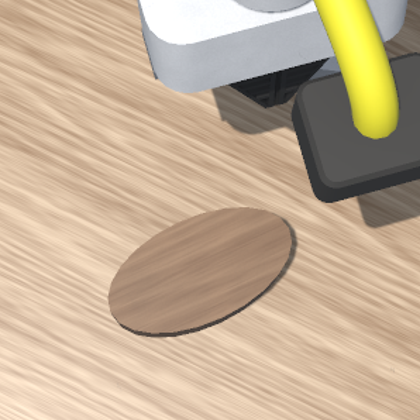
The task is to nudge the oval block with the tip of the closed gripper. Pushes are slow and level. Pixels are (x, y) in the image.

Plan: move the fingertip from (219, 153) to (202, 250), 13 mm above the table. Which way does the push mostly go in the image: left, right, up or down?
down

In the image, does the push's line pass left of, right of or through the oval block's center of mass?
Through it

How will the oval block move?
It slides along with almost no turn.
